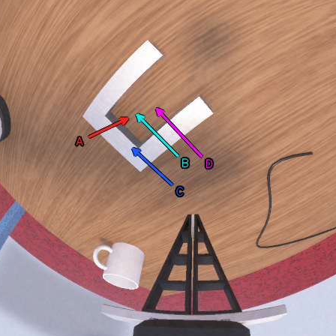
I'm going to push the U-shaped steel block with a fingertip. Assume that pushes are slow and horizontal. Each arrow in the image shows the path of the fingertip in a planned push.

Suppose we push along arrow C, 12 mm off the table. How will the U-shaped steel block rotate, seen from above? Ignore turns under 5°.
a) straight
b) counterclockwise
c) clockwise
c
